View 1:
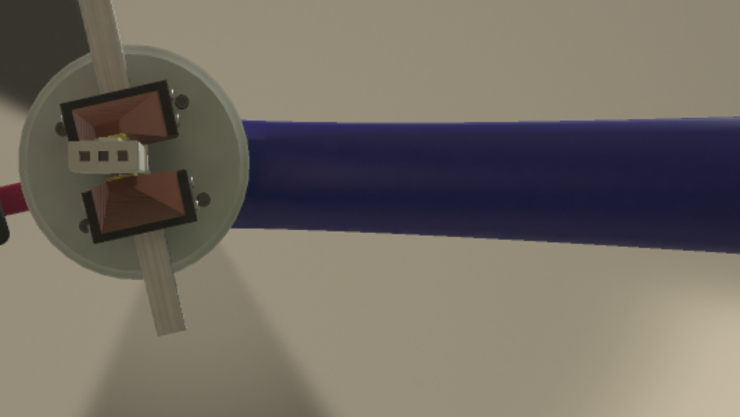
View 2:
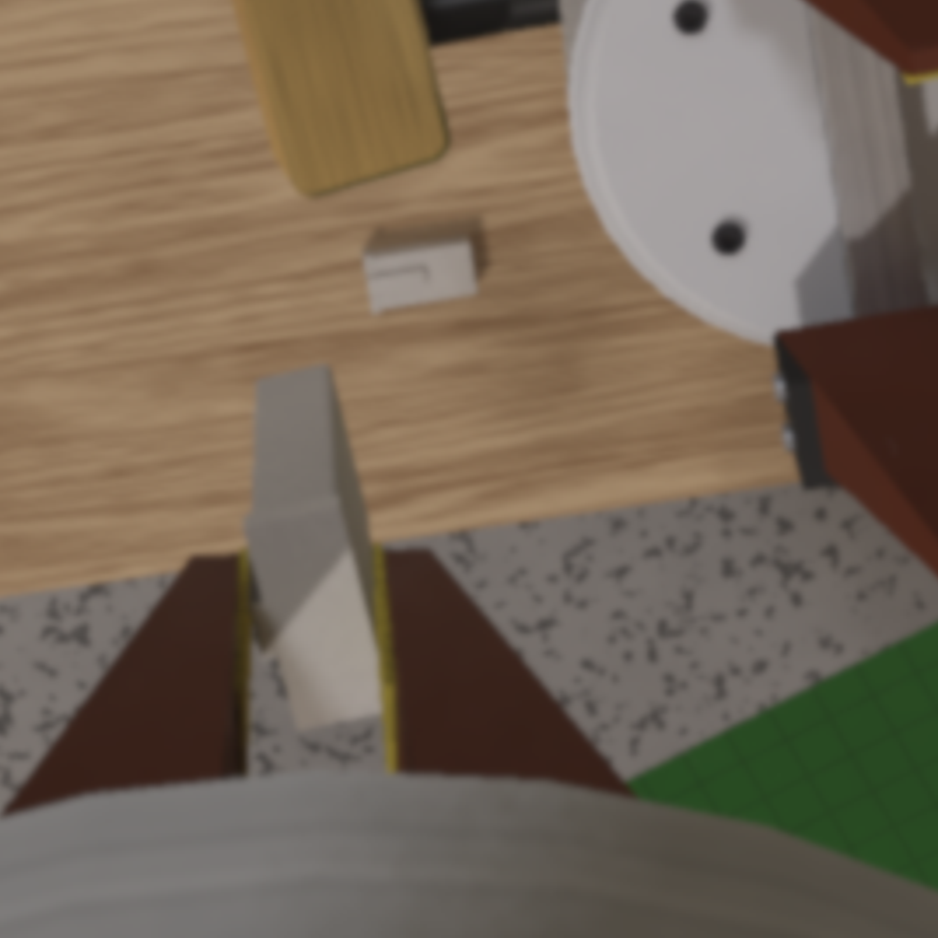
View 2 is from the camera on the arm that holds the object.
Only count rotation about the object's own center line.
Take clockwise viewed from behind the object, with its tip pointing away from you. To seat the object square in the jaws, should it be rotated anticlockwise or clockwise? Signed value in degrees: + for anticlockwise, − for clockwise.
-12
